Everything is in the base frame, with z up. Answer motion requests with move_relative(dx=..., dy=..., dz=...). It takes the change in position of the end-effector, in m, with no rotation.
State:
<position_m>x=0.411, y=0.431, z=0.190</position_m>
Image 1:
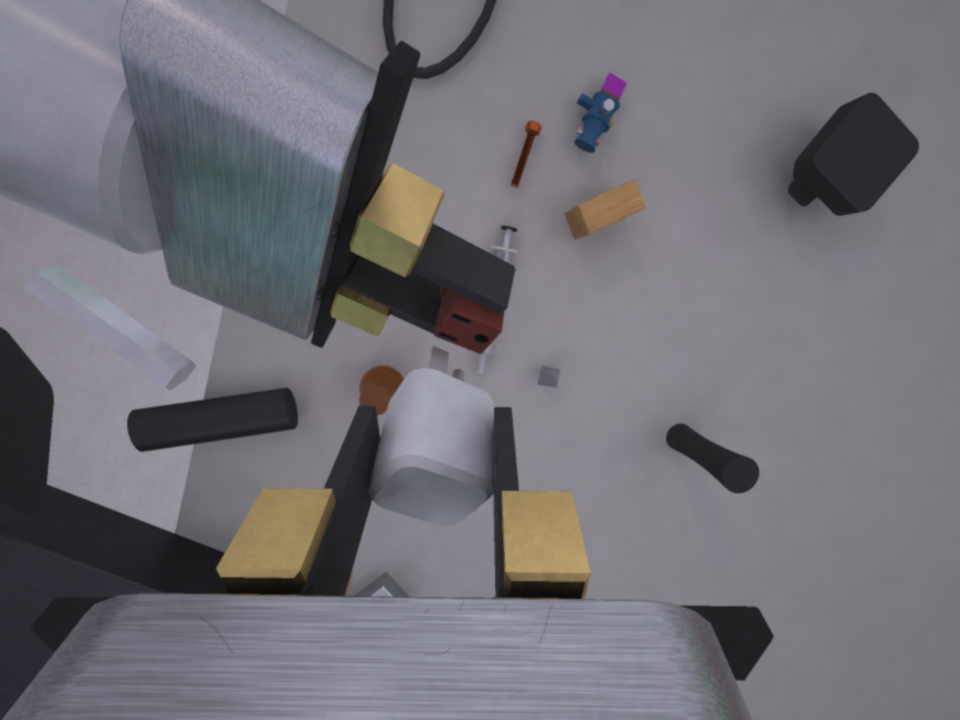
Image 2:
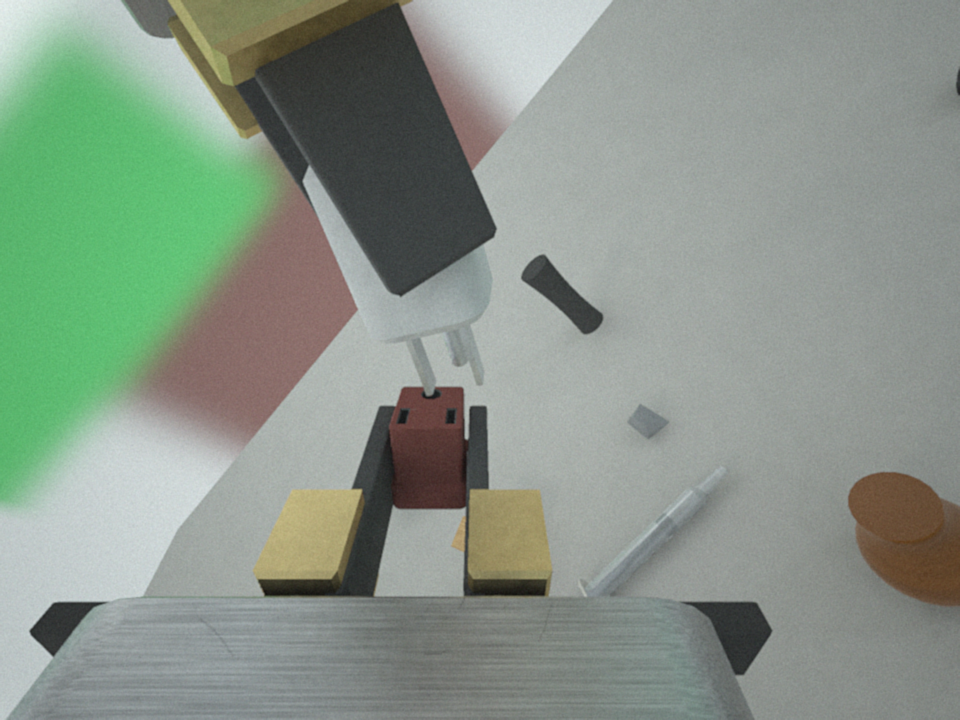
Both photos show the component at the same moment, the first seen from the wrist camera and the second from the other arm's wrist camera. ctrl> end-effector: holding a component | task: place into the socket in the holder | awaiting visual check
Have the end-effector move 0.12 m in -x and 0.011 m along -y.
move_relative(dx=-0.120, dy=-0.011, dz=0.000)
